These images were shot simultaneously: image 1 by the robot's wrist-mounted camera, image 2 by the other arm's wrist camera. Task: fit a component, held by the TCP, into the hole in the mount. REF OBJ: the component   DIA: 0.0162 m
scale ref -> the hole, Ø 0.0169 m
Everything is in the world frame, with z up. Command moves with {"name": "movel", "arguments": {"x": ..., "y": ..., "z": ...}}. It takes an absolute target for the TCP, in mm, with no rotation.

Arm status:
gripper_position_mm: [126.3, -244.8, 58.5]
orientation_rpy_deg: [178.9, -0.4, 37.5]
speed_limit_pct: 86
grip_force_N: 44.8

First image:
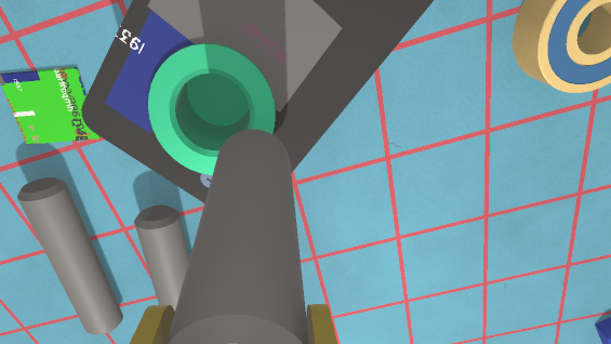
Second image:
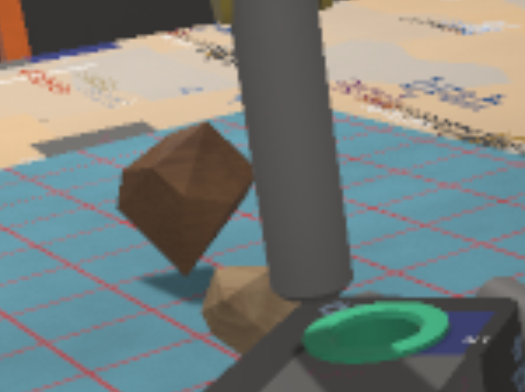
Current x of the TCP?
126.3 mm
